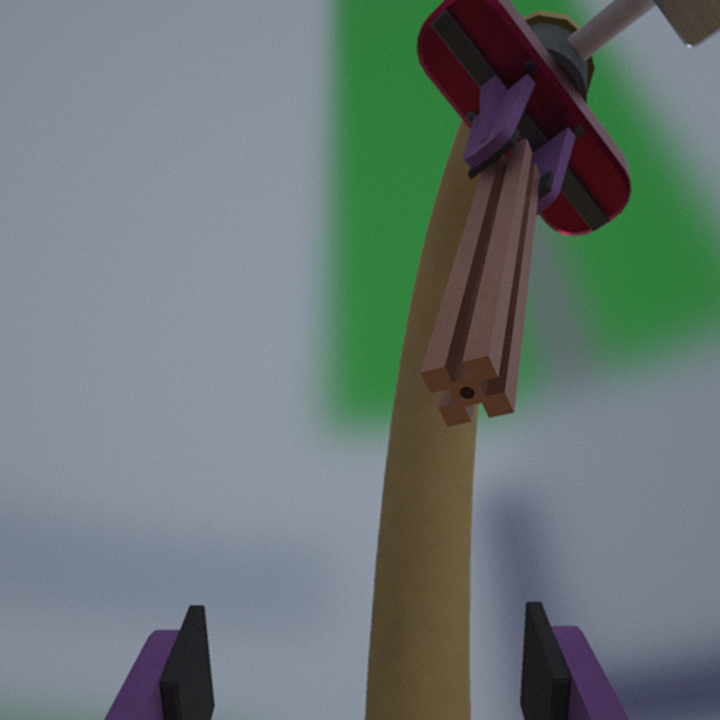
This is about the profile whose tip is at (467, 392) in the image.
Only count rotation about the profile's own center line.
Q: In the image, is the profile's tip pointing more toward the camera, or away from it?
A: toward

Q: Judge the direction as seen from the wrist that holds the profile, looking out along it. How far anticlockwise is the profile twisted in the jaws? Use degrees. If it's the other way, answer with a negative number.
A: 17

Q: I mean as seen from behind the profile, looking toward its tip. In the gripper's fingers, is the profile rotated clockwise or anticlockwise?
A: anticlockwise

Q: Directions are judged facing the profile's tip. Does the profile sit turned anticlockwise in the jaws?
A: no

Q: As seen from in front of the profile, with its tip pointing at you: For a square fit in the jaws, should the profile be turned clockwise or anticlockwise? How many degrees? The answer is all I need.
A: anticlockwise, 17 deg
